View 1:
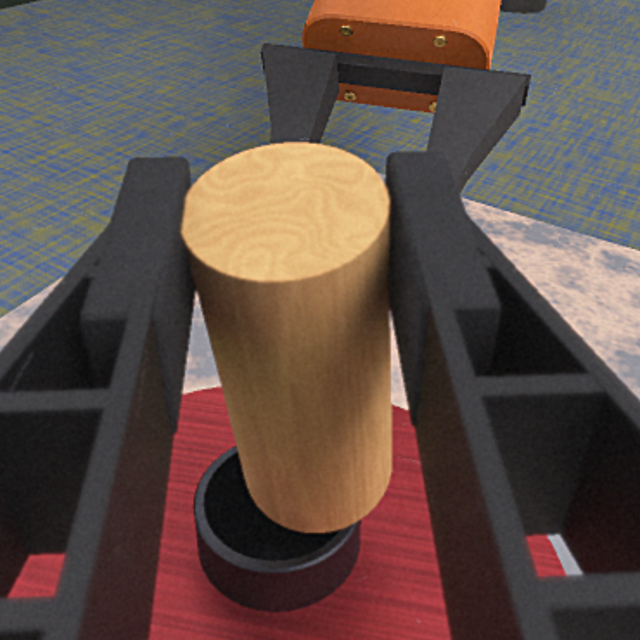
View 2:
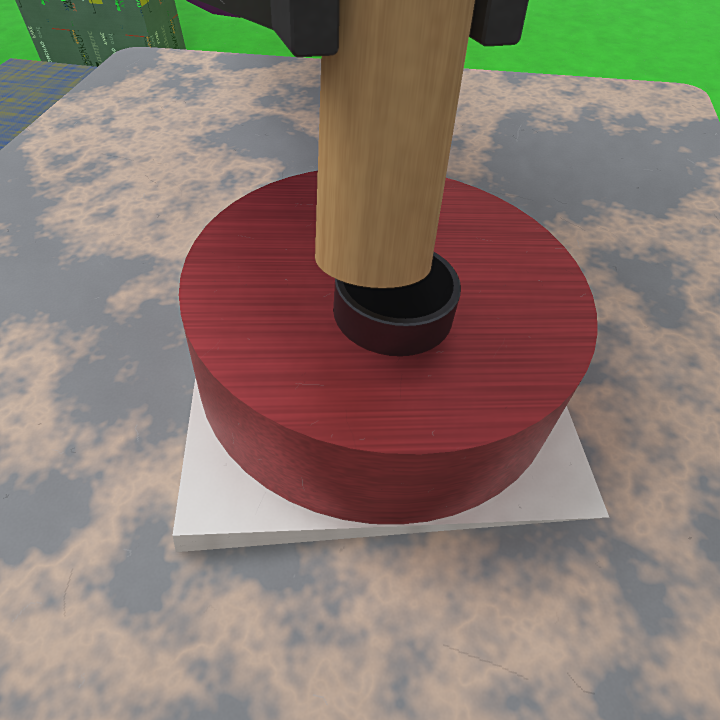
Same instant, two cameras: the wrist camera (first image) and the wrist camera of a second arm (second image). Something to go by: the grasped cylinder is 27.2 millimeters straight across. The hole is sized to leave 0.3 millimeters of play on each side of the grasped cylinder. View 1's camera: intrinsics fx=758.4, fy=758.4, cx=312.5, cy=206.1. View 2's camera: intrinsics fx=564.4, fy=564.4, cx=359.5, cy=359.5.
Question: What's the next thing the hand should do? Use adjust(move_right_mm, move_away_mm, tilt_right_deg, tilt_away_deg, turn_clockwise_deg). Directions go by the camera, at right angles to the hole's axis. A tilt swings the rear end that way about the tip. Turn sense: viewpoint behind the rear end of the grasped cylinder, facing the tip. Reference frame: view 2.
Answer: adjust(6.6, 3.8, 1, -13, 0)
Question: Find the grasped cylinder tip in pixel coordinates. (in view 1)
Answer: (317, 460)
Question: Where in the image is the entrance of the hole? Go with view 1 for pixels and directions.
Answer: (277, 495)
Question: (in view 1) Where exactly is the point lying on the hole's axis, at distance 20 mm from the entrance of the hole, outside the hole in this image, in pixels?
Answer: (274, 416)
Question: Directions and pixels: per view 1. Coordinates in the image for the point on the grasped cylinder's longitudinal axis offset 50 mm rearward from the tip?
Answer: (292, 272)
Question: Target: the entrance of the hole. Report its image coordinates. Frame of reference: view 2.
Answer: (398, 279)
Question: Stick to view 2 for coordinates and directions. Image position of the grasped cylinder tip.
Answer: (373, 259)
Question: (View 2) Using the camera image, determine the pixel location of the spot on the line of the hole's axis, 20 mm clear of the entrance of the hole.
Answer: (409, 210)
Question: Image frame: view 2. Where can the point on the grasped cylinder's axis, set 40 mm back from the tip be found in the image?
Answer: (391, 70)
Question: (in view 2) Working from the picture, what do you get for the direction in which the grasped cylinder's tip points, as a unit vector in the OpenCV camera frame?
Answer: [-0.07, 0.81, 0.59]
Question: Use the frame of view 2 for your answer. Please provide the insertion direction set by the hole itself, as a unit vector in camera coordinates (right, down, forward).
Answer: [-0.07, 0.65, 0.76]
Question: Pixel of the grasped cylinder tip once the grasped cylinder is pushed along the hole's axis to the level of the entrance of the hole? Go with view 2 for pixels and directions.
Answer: (370, 285)
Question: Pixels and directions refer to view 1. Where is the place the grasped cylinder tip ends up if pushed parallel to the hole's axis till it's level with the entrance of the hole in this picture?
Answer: (318, 491)
